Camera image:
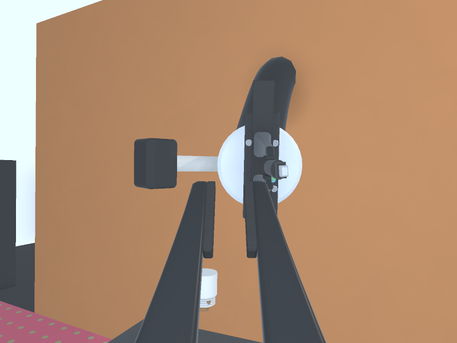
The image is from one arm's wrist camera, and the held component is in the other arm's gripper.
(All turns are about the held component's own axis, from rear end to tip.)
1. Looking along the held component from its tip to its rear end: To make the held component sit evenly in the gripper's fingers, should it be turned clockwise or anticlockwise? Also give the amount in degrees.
Clockwise, 5°
